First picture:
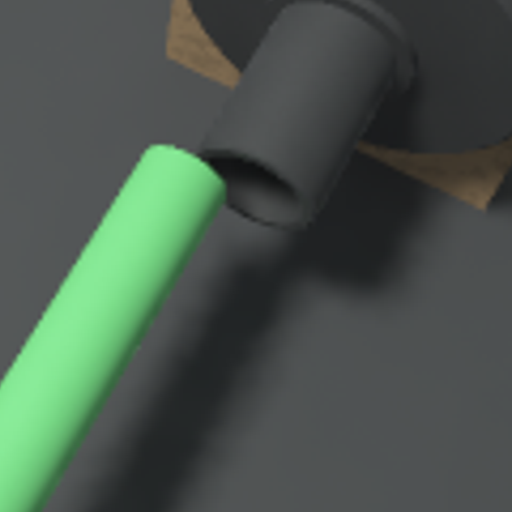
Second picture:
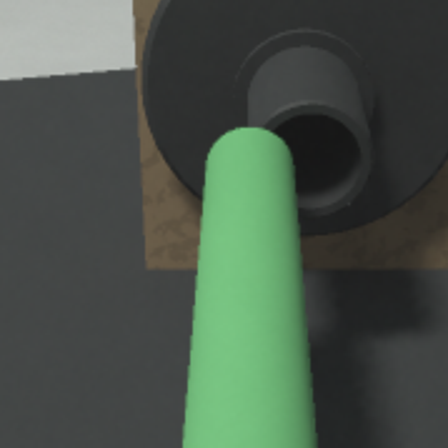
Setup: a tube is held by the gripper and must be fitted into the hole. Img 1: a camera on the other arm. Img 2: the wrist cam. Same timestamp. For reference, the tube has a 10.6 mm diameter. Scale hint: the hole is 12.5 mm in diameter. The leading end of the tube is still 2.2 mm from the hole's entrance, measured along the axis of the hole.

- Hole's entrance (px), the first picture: (252, 190)
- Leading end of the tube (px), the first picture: (185, 175)
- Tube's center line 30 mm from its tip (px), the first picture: (53, 393)
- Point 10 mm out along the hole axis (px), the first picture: (211, 260)
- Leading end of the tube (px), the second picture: (249, 168)
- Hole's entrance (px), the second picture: (310, 162)
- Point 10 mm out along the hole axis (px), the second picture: (314, 195)
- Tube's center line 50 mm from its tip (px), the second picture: (249, 399)
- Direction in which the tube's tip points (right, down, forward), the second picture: [0.00, -0.51, 0.86]
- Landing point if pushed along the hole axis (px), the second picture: (249, 161)
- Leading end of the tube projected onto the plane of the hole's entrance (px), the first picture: (194, 160)

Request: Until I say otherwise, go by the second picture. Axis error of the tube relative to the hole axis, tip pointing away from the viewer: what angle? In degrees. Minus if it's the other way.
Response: 0

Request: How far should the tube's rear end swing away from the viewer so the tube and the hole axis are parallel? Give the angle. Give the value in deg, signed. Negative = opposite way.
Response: 0

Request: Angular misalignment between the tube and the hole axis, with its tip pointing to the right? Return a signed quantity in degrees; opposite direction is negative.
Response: 0

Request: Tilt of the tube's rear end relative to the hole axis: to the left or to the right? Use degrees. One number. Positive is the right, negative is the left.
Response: 0

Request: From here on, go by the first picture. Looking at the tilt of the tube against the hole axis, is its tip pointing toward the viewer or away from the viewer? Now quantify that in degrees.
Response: 0 degrees
